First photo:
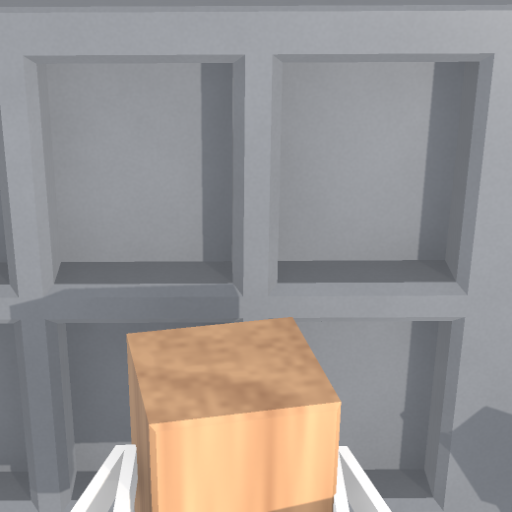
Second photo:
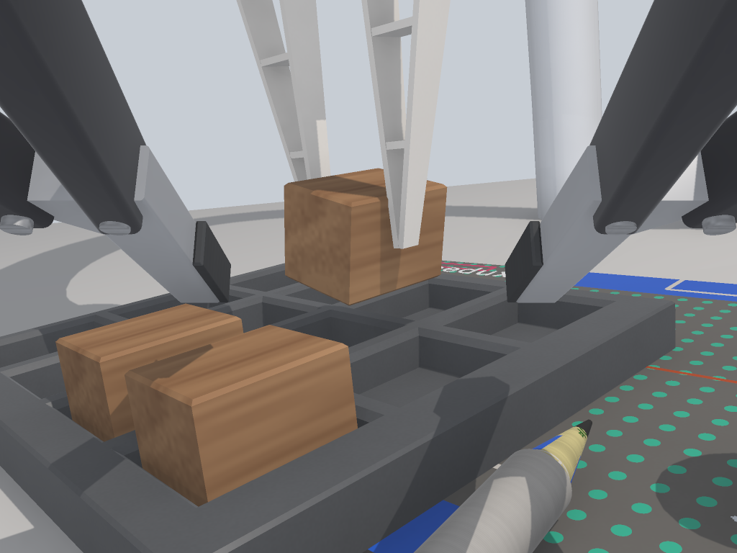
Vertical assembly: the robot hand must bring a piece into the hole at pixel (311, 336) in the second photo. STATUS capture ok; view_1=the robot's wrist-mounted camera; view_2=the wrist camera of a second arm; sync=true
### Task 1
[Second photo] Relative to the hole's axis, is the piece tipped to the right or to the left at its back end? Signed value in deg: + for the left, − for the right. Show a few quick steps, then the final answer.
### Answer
Leading end at (363, 277)
30 mm back along its center line: (366, 185)
If it were straight, that would be at (353, 183)
The difference has a component of 12.0 px to the right
At about 3.25 px/mm, that's 12.0 / 3.25 = 3.7 mm
Its back end leans asin(3.7 / 30) = 7° that way, so its leading end points to the left
Answer: -7
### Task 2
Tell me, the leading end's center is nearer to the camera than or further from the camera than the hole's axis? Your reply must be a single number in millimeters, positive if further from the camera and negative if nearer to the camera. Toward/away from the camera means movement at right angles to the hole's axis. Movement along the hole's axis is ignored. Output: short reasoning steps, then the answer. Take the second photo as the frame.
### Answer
The second photo: leading end at (363, 277), hole at (311, 336)
The first photo: leading end at (210, 414), hole at (147, 420)
Let g be the gap along the axis, d the offset away from the second photo's camera, and s the offset to the right in the second photo
s ≈ 18.8 mm
In the second photo it looks 16.3 mm out along the axis: 0.96 g + 0.29 d - 0.01 s = 16.3
In the first photo it looks 11.6 mm across the axis (right is positive): -0.85 d + 0.53 s = 11.6
Solving: g = 17.8 mm, d = -1.9 mm
Answer: -1.9
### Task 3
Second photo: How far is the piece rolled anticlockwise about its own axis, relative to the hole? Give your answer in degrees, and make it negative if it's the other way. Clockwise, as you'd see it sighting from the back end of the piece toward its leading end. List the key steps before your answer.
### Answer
Across its leading end, its midline runs from (317, 291) to (404, 265)
Matched to the hole, that would run from (317, 291) to (404, 265)
So it's rolled about 0°
Answer: 0
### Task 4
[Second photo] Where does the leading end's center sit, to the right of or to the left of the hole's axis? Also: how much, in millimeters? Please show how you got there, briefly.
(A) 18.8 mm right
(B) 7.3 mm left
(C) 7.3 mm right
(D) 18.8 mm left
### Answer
Leading end at (363, 277), hole at (311, 336)
Gap along the axis ≈ 17.9 mm
Pushed straight in, it lands at (369, 330)
Its miss has a component of 57.7 px to the right
Scale that way ≈ 3.07 px/mm
Offset = 57.7 / 3.07 = 18.8 mm
Answer: A
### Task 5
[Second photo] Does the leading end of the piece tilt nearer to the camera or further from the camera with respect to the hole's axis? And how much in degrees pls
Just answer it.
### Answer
9 degrees further
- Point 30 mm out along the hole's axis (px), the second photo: (300, 246)
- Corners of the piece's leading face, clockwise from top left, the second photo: (289, 277), (375, 254), (436, 277), (349, 305)
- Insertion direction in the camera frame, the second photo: [0.10, 0.97, 0.22]
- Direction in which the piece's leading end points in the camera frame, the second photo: [-0.03, 0.93, 0.36]
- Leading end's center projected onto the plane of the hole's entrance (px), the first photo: (210, 365)
